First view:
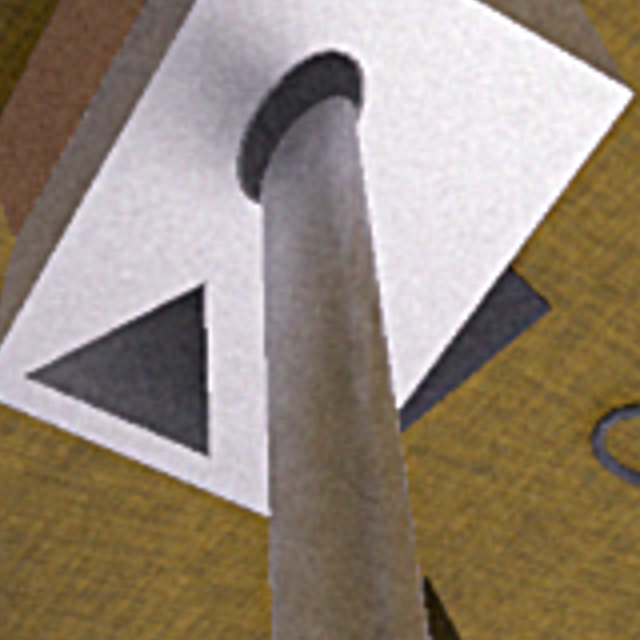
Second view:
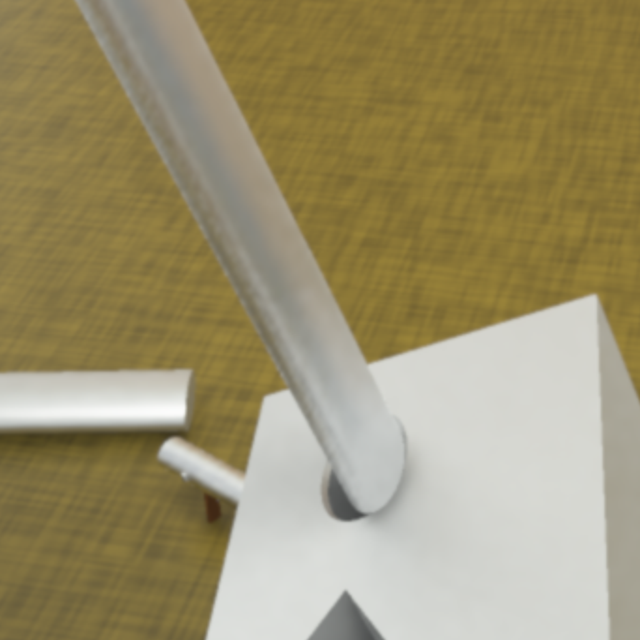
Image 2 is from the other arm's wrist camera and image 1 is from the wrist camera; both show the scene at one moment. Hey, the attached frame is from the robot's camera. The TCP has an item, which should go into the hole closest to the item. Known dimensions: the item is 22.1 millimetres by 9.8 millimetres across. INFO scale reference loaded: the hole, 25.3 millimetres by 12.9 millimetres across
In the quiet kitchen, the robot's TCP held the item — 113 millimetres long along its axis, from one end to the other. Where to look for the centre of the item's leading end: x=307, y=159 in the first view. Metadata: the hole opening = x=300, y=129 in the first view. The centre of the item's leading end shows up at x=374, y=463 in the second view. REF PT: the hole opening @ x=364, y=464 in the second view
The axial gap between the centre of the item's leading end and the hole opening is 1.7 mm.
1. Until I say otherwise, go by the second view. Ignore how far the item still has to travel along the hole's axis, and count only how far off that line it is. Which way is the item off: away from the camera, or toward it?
toward
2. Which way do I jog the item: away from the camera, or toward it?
away
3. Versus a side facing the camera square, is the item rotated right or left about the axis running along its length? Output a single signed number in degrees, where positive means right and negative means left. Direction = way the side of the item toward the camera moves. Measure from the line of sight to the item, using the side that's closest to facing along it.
-20
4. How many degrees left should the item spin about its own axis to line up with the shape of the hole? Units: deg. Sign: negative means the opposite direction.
2
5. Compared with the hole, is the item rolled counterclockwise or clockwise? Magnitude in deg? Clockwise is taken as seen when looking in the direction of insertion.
Counterclockwise, 2 degrees
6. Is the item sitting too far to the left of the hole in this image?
No
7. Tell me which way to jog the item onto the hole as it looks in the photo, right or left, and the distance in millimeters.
Left, 2 millimeters
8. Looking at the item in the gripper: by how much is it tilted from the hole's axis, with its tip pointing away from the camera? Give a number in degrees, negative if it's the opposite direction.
4
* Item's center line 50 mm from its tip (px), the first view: x=324, y=371
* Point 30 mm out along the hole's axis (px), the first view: x=309, y=228
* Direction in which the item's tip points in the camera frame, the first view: [-0.05, -0.59, 0.81]
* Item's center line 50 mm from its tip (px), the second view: x=235, y=198
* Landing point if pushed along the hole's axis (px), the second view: x=379, y=471
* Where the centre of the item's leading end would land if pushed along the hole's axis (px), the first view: x=307, y=154
